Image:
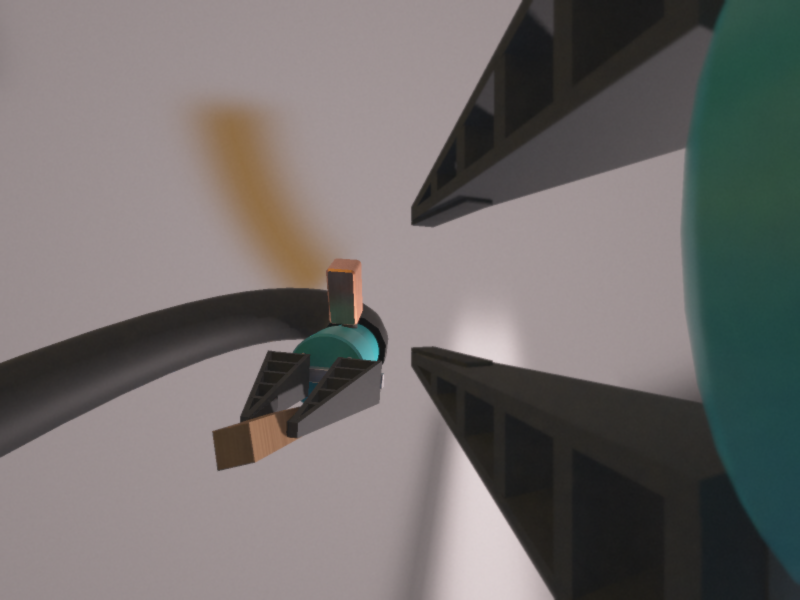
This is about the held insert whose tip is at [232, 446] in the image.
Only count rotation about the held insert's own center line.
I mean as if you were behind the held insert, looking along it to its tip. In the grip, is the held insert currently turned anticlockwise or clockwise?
Clockwise
